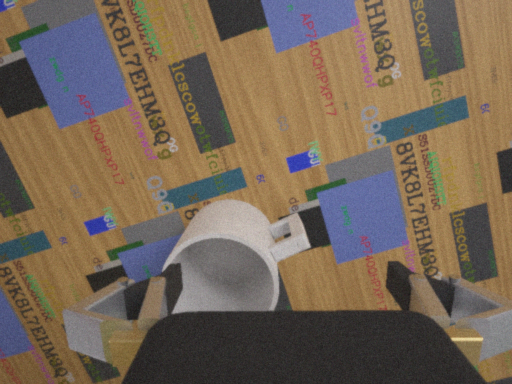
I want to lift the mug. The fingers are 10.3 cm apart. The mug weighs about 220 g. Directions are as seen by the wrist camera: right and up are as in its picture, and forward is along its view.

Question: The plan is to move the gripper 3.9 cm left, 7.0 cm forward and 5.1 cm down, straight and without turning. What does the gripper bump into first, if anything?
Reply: Nothing

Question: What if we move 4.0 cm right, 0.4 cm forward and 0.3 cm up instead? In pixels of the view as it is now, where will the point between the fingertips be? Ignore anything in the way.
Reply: (359, 267)

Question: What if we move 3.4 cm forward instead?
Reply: (278, 261)

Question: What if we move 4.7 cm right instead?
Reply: (376, 275)

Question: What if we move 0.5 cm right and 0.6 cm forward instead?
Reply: (291, 272)
